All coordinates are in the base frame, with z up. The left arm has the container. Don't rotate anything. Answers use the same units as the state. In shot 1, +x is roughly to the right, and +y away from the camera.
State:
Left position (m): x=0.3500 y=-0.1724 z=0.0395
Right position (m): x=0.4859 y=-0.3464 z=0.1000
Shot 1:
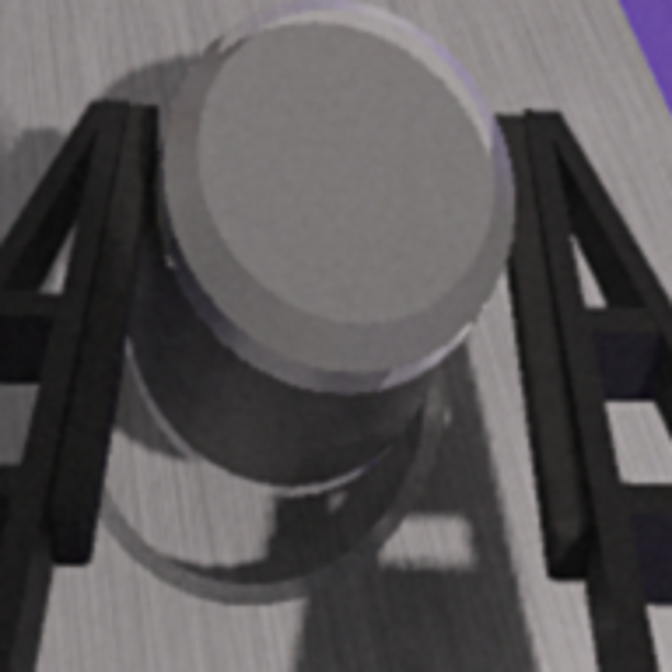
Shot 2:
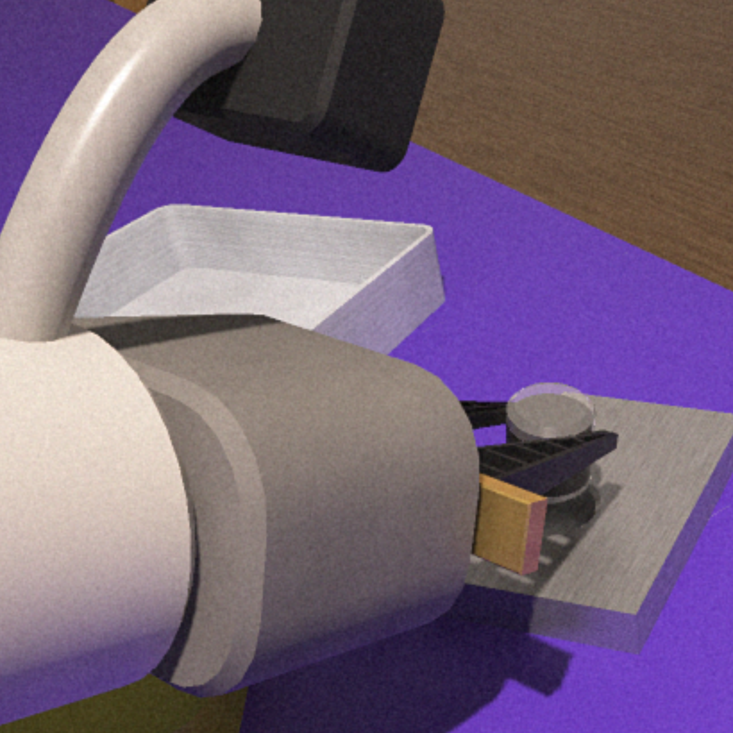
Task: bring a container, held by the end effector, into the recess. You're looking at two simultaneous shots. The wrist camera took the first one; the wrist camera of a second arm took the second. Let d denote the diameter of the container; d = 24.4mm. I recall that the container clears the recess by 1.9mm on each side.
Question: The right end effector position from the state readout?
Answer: x=0.4859 y=-0.3464 z=0.1000
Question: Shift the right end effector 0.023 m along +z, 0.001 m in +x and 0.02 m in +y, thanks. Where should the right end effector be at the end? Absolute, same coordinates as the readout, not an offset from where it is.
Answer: x=0.4869 y=-0.3264 z=0.1230
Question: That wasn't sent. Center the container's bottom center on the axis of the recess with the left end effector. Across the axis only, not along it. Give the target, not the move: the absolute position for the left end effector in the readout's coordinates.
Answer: x=0.3484 y=-0.1723 z=0.0395
